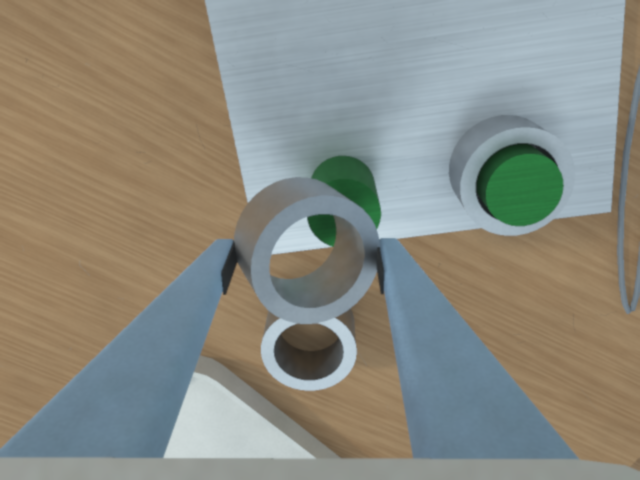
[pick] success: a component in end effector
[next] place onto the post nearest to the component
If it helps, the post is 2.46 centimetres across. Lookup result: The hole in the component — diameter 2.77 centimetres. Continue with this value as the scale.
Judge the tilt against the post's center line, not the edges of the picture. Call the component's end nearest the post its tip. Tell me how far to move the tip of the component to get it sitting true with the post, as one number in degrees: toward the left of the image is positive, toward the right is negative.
-22°

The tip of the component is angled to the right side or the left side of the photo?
It is angled to the left side.

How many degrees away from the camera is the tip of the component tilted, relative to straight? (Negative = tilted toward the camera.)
4°

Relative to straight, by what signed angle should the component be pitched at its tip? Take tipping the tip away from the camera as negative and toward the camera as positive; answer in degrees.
+4°

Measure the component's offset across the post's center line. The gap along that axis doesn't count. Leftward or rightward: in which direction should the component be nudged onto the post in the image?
Rightward

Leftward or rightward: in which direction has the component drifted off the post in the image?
Leftward

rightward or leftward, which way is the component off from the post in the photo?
leftward

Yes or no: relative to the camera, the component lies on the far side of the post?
Yes
